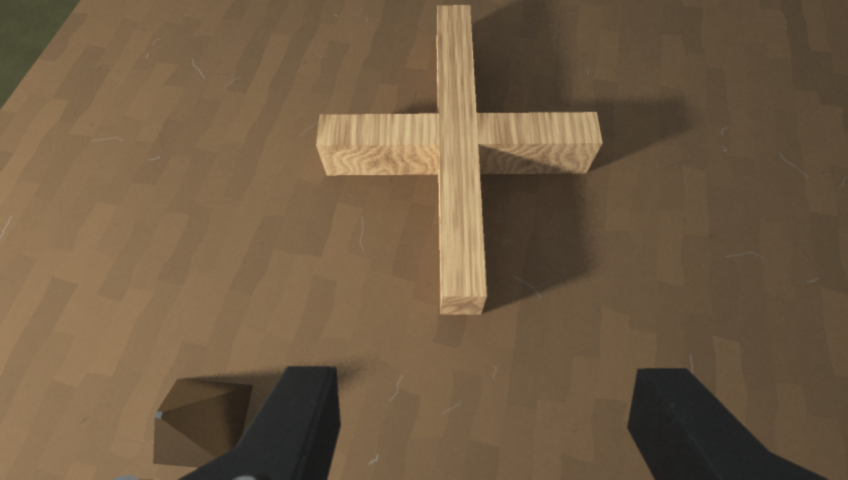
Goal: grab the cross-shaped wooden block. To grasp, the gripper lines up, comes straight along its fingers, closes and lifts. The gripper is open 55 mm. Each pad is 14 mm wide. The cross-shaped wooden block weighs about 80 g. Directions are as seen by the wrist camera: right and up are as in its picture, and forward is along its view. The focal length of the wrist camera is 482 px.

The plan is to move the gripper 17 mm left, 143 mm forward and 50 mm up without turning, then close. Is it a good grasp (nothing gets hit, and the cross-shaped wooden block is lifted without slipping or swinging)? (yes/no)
no
